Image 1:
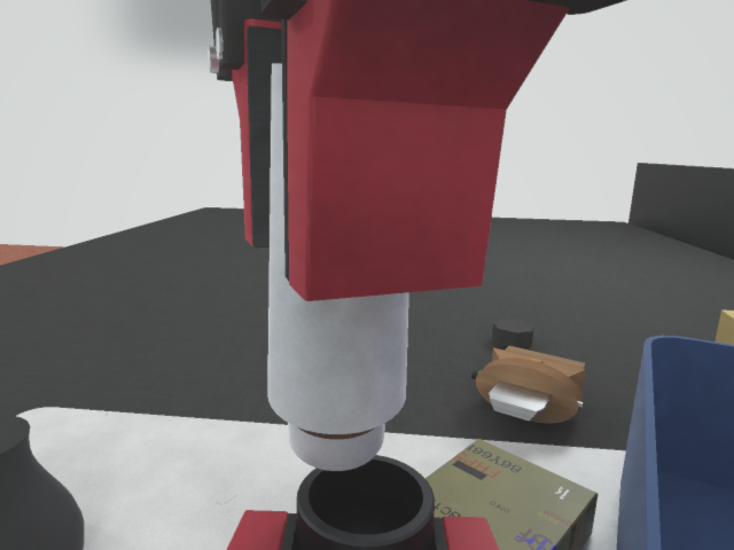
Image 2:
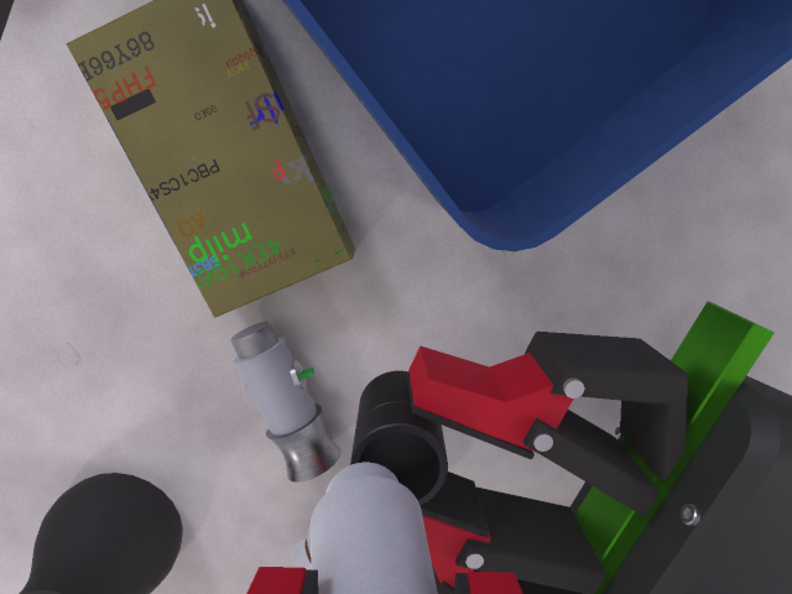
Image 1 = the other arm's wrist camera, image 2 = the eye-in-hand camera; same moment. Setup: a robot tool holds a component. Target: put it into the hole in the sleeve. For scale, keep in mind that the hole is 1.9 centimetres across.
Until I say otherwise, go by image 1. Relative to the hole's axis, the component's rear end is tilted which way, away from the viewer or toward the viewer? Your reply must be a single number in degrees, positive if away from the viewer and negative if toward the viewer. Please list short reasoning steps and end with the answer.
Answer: If it were straight, the component would be seen about 58° from end-on
It's seen about 50° from end-on
Its rear end leans 58 - 50 = 8° toward the viewer, so its tip points away from the viewer
So: -8
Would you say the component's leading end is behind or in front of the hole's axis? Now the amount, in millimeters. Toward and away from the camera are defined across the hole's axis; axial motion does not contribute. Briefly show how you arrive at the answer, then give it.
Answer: Image 1: tip at [336, 438], hole at [365, 492]
Image 2: tip at [363, 493], hole at [399, 468]
Let g be the gap along the axis, d the offset away from image 1's camera, and s the offset to the right in image 1
s ≈ -5.2 mm
In image 1 it looks 8.6 mm out along the axis: 0.8 g + 0.6 d + 0.02 s = 8.6
In image 2 it looks -8.0 mm across the axis (right is positive): -0.92 d + 0.38 s = -8.0
Solving: g = 6.0 mm, d = 6.5 mm
So: behind, 6.5 mm
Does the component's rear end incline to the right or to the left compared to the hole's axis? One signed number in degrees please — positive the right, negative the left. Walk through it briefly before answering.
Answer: Tip at [336, 438]
20 mm back along its center line: [338, 337]
If it were straight, that would be at [337, 330]
The difference has a component of 1.6 px to the right
At about 6.14 px/mm, that's 1.6 / 6.14 = 0.3 mm
Its rear end leans asin(0.3 / 20) = 1° that way, so its tip points to the left
So: 1
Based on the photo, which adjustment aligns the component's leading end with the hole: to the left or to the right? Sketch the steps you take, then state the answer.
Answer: Tip at [336, 438], hole at [365, 492]
Gap along the axis ≈ 6.0 mm
Pushed straight in, it lands at [336, 468]
Its miss has a component of 30.0 px to the left
Scale that way ≈ 5.82 px/mm
Offset = 30.0 / 5.82 = 5.2 mm
So: right
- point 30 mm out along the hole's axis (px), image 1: [370, 320]
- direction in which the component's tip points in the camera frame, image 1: [-0.04, 0.93, 0.37]
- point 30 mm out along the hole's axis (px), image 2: [399, 563]
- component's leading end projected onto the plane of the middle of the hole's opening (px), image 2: [364, 477]
